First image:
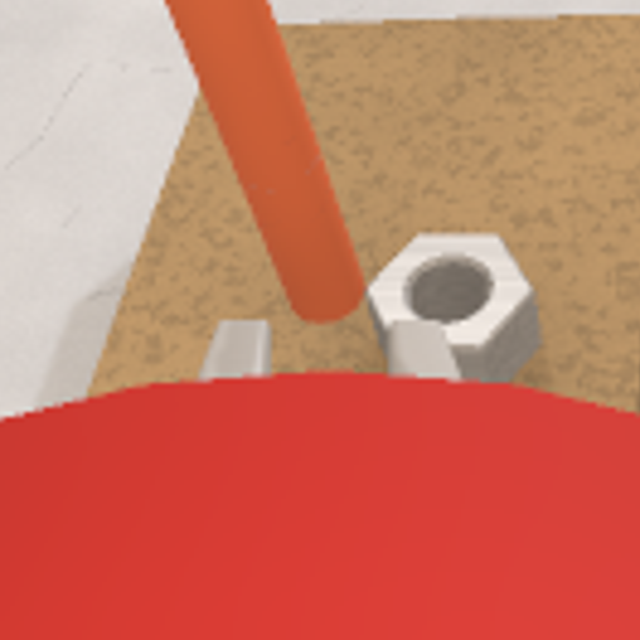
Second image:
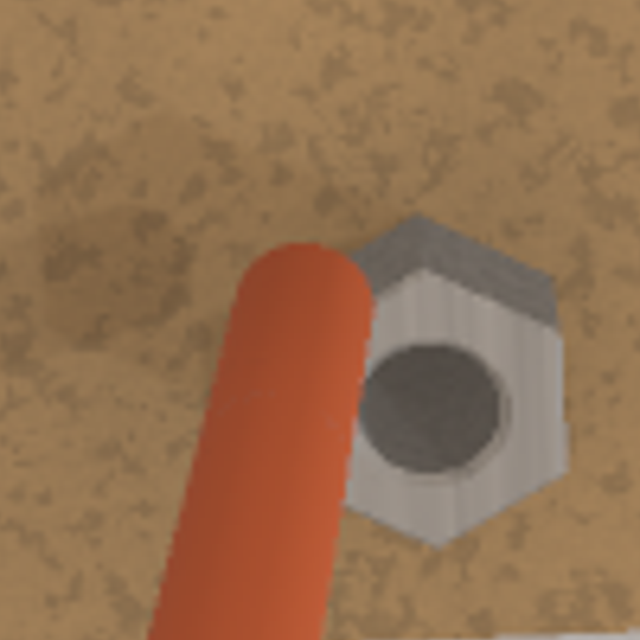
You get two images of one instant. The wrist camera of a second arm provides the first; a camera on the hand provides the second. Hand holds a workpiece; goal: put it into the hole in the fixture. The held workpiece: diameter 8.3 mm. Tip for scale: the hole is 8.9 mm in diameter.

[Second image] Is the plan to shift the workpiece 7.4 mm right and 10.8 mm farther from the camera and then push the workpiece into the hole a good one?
No. Swing the workpiece's back end 5° right, pivoting on its tip. Then make that move, and slide it straight in.
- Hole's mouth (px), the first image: (447, 288)
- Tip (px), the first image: (326, 291)
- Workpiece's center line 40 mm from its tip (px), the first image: (221, 12)
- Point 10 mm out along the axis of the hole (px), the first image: (434, 225)
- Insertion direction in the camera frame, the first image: [0.20, 0.64, 0.74]
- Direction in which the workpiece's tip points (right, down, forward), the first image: [0.22, 0.57, 0.79]
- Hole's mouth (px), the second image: (429, 413)
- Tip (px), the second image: (304, 306)
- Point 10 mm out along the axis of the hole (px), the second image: (435, 485)
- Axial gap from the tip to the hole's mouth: 7.4 mm
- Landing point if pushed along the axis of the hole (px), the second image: (304, 258)
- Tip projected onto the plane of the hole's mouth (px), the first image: (340, 336)
